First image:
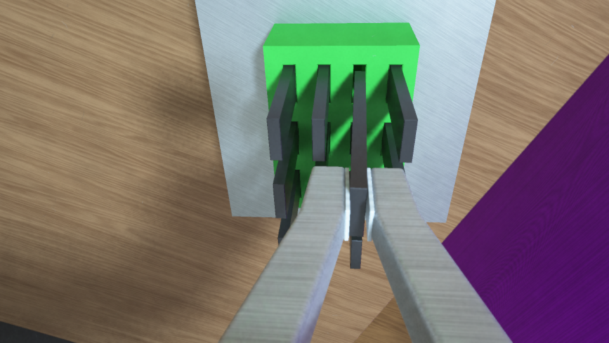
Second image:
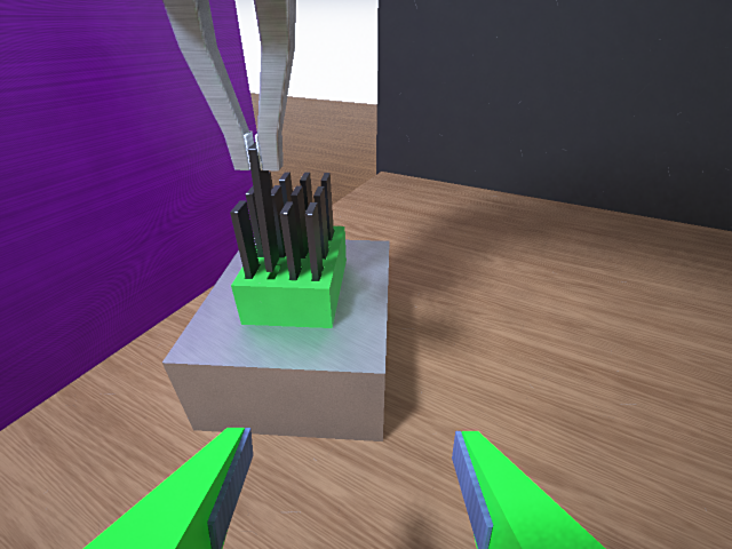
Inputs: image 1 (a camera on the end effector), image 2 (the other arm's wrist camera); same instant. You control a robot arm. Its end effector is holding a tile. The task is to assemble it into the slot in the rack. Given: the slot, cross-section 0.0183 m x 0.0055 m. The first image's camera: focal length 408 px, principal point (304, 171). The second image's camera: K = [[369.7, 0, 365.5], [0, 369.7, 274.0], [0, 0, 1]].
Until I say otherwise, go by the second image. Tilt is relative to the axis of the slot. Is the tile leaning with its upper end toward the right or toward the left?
Its upper end is leaning toward the right.
